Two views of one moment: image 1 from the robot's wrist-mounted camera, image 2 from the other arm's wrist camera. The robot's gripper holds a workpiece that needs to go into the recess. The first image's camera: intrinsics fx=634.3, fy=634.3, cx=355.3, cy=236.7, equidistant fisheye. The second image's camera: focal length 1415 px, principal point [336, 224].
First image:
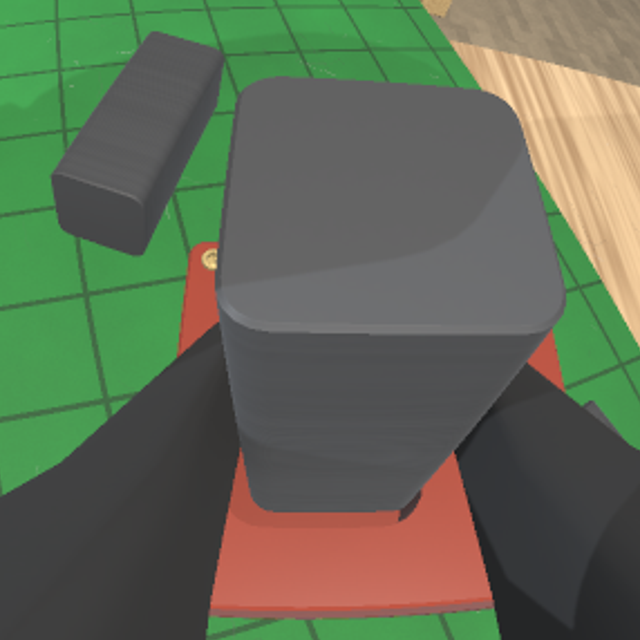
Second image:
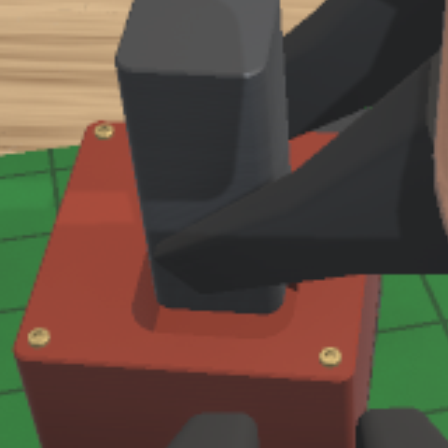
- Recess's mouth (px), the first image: [320, 430]
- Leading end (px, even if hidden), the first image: [330, 435]
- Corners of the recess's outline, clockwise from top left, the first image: [226, 339], [410, 343], [425, 525], [216, 525]
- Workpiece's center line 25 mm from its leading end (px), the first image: [343, 383]
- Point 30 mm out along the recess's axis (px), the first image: [333, 364]
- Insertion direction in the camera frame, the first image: [-0.11, 0.59, 0.80]
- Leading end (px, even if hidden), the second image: [226, 265]
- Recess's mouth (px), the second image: [219, 274]
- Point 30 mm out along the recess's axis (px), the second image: [208, 180]
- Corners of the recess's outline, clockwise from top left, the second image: [156, 212], [308, 221], [289, 341], [124, 330]
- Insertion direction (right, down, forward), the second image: [0.02, 0.69, 0.72]
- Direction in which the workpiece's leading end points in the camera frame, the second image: [0.02, 0.69, 0.72]
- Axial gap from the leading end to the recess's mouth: 1.3 mm
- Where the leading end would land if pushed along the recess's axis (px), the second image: [227, 269]
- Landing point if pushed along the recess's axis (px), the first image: [330, 438]
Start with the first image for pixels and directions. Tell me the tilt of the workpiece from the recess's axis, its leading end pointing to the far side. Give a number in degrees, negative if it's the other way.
0
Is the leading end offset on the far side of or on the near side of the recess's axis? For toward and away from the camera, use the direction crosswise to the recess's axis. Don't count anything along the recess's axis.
Near side
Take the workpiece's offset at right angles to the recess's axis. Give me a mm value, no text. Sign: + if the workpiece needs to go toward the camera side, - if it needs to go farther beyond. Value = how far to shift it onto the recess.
-1.0
